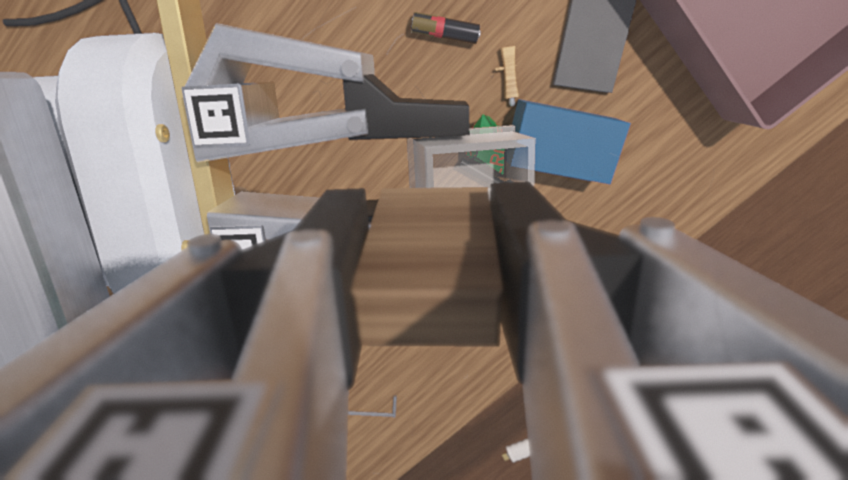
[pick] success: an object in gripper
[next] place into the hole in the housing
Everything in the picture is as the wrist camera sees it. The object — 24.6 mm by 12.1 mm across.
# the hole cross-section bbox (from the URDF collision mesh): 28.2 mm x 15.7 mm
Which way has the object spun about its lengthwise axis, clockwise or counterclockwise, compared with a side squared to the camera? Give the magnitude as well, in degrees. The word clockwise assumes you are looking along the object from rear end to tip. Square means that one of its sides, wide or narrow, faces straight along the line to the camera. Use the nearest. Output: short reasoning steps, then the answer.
Across its tip, its midline runs from (388, 209) to (483, 208)
Square to the camera, that would run from (387, 205) to (483, 212)
So it's rolled about 6° counterclockwise
So: Counterclockwise, 6°
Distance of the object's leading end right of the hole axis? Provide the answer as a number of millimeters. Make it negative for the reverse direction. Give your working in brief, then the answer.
Tip at (435, 209), hole at (481, 177)
Gap along the axis ≈ 22.1 mm
Pushed straight in, it lands at (418, 189)
Its miss has a component of 62.7 px left
Scale that way ≈ 3.41 px/mm
Offset = 62.7 / 3.41 = 18.4 mm
So: -18.4
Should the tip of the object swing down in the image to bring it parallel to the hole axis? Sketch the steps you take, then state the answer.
Tip at (435, 209)
30 mm back along its center line: (430, 280)
If it were straight, that would be at (470, 250)
The difference has a component of 30.9 px down in the image
At about 5.02 px/mm, that's 30.9 / 5.02 = 6.2 mm
Its rear end leans asin(6.2 / 30) = 12° that way, so its tip points up in the image
So: Yes
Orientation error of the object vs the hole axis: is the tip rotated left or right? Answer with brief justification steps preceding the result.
Tip at (435, 209)
30 mm back along its center line: (430, 280)
If it were straight, that would be at (470, 250)
The difference has a component of 37.6 px left
At about 5.25 px/mm, that's 37.6 / 5.25 = 7.2 mm
Its rear end leans asin(7.2 / 30) = 14° that way, so its tip points right
So: Right
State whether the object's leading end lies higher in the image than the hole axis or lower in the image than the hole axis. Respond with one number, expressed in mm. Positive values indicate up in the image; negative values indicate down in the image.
-2.8
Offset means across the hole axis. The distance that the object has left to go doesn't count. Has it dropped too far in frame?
Yes
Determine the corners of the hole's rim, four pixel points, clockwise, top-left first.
(432, 154), (528, 146), (527, 199), (434, 208)
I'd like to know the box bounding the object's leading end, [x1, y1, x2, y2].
[386, 188, 483, 228]
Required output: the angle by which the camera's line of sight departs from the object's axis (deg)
27°
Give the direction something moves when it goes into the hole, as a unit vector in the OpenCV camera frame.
[-0.19, -0.31, 0.93]
